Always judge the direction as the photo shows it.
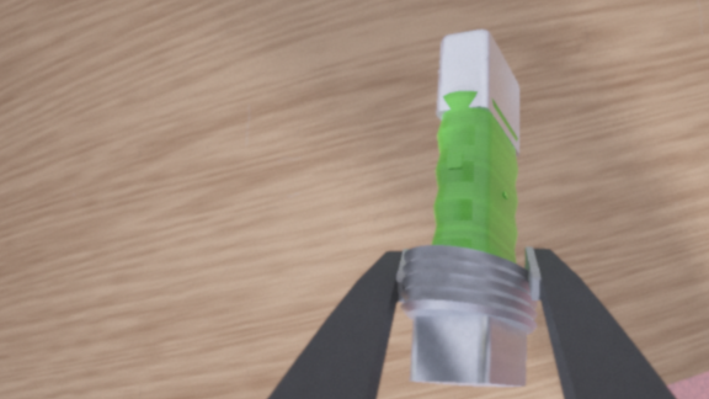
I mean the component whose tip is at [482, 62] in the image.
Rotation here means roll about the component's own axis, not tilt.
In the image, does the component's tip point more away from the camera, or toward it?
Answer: away
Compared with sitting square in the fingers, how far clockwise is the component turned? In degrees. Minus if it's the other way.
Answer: -19
